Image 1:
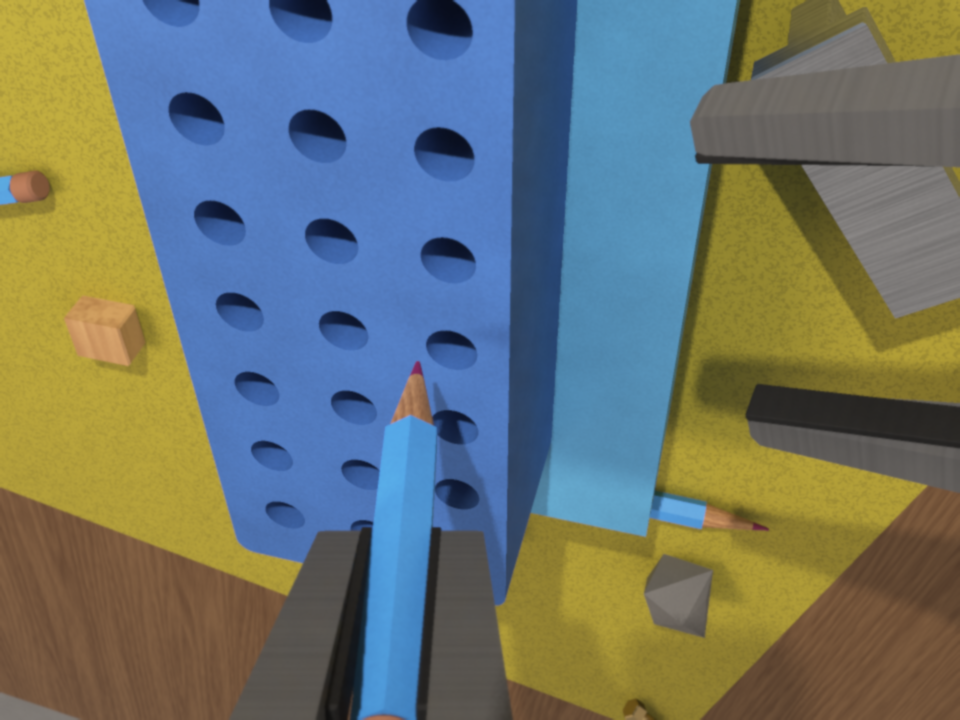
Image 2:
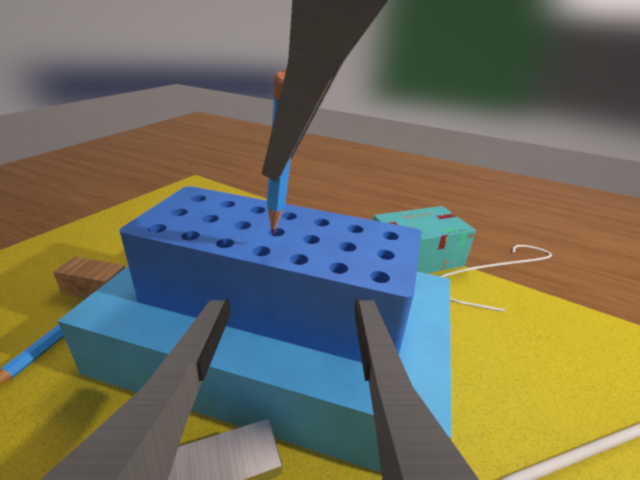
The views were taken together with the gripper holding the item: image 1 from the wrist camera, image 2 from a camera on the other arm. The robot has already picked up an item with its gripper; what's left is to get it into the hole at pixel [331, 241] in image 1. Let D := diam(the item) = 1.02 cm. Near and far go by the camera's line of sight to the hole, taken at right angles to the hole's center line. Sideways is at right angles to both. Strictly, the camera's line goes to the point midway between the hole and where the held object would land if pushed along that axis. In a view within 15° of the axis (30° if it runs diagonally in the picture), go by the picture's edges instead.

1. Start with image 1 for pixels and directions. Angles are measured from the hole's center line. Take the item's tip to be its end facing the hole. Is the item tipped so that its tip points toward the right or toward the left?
Its tip points toward the left.

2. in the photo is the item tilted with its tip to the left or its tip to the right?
left

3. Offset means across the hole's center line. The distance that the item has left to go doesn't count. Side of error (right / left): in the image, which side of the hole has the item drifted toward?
Right

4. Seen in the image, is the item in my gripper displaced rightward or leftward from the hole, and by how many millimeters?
Rightward, 25 mm

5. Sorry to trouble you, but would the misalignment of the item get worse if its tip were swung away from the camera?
Yes

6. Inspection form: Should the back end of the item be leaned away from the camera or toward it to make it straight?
The back end should be leaned 16° away from the camera.

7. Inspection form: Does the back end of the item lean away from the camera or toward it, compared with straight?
The back end leans 16° toward the camera.

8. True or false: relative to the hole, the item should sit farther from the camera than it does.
False
